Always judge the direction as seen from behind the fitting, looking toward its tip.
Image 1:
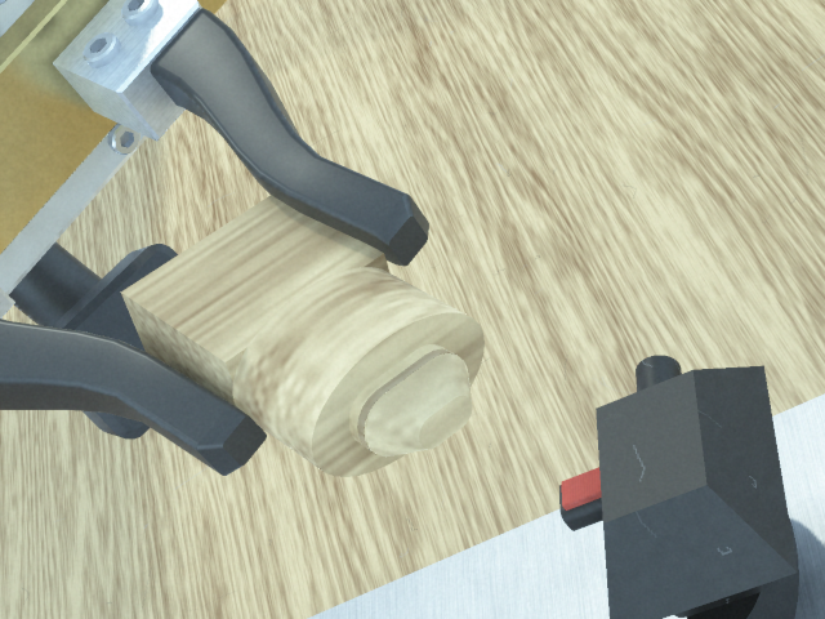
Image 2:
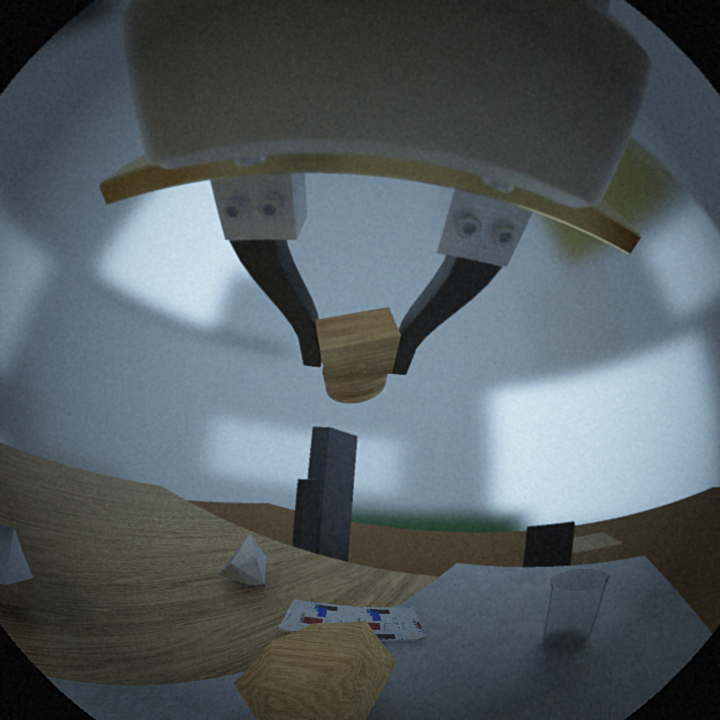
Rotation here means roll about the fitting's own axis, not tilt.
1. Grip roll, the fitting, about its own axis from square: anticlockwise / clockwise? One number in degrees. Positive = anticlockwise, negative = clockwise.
18
